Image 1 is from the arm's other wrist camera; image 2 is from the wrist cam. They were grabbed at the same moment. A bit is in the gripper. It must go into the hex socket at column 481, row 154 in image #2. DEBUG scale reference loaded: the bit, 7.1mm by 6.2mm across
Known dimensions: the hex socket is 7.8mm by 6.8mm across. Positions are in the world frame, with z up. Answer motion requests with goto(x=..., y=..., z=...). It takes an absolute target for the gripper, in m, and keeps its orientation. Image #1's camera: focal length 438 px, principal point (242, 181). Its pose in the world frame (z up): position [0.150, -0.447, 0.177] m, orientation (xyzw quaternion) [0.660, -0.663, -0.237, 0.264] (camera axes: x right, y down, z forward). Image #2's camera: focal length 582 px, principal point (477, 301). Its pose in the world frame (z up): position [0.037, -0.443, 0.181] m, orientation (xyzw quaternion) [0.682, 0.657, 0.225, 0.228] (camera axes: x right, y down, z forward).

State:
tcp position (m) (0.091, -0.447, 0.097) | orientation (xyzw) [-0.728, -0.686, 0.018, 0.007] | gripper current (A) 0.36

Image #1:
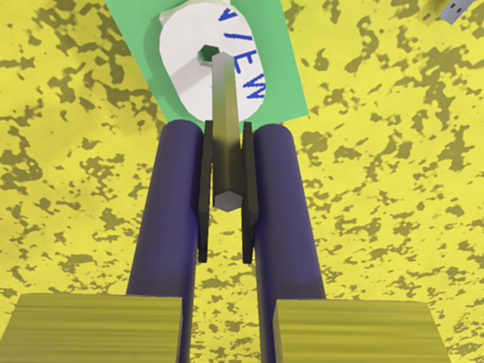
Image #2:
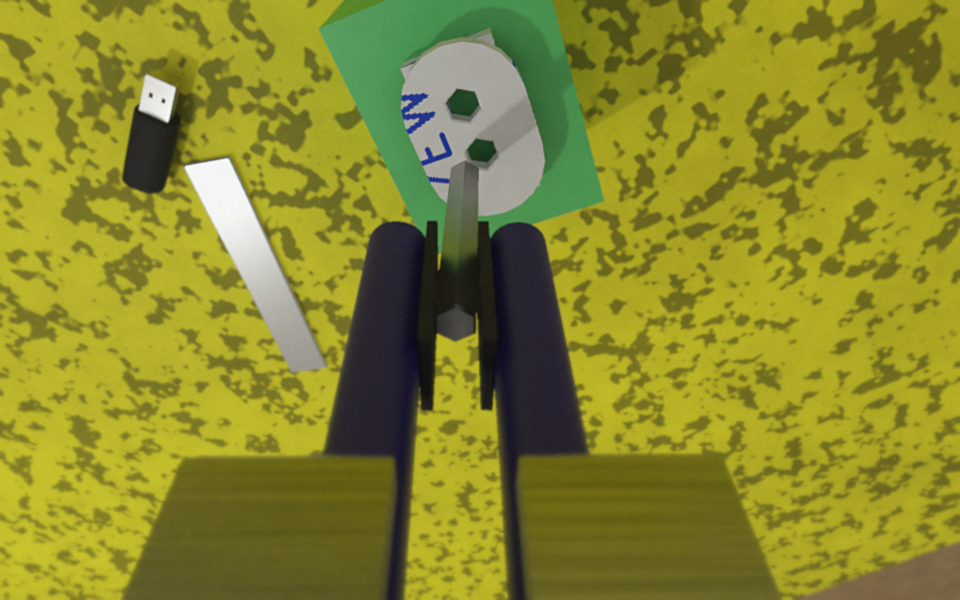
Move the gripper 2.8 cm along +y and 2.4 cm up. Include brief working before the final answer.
Now at (0.091, -0.447, 0.097)
Move by (0.000, 0.028, 0.024)
x: 0.091 + 0.000 = 0.091
y: -0.447 + 0.028 = -0.419
z: 0.097 + 0.024 = 0.121
Answer: goto(x=0.091, y=-0.419, z=0.121)
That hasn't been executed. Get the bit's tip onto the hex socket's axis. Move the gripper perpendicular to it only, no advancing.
goto(x=0.089, y=-0.443, z=0.097)
